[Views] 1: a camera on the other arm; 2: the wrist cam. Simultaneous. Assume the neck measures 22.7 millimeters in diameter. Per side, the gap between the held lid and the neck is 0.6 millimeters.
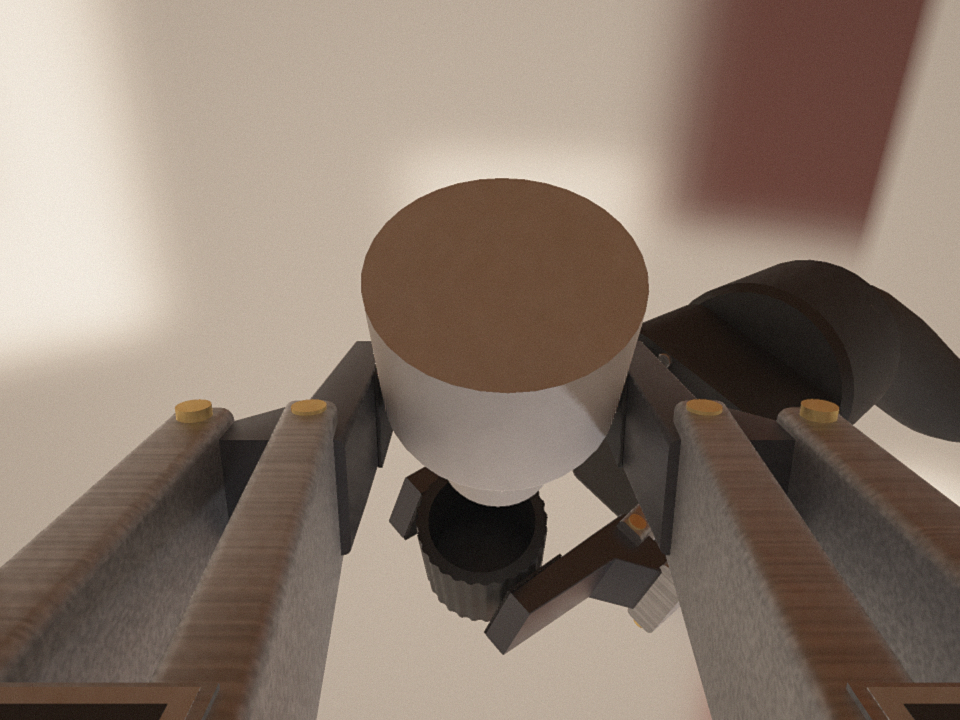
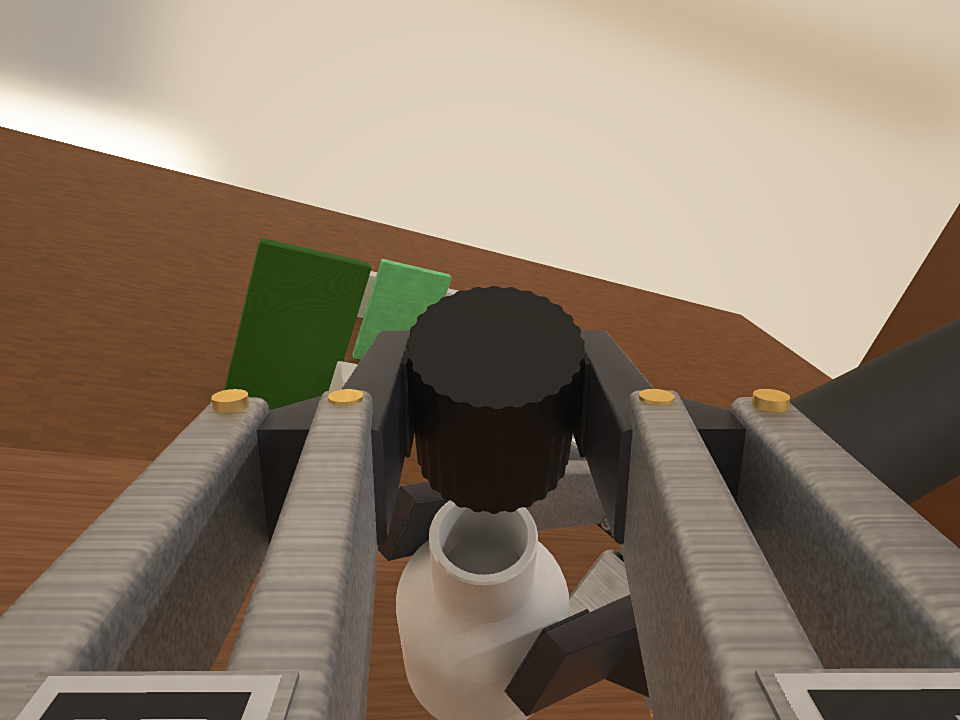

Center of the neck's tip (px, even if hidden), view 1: (497,455)
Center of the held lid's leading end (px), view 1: (481,519)
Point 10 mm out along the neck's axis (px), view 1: (496,477)
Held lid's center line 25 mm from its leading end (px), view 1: (483,558)
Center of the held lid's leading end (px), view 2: (492,448)
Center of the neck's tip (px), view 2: (483,534)
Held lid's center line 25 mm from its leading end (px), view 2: (495,356)
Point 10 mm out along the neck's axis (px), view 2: (483,505)
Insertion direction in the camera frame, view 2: [0.00, 0.73, 0.69]
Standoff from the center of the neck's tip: 20.8 mm
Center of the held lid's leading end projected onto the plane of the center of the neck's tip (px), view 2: (491,511)
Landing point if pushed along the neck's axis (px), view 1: (482,477)
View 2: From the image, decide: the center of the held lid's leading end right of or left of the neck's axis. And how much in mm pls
Right, 1.6 mm
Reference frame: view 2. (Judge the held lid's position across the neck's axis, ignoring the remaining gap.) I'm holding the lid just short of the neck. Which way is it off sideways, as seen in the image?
Right.
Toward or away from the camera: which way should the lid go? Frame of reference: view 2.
Toward the camera
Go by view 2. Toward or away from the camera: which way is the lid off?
Away from the camera
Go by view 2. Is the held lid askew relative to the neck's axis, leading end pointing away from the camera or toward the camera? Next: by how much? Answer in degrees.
Away, 1°
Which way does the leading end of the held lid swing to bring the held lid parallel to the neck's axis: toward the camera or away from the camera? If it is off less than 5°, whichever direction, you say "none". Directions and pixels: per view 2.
none
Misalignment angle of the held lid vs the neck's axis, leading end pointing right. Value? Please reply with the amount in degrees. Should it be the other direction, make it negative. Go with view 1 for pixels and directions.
-1
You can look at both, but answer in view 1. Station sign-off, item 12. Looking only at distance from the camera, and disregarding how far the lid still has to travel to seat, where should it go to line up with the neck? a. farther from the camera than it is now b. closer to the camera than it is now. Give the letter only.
a
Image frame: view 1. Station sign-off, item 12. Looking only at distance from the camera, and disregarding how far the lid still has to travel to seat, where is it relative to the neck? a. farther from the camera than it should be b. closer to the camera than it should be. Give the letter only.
b
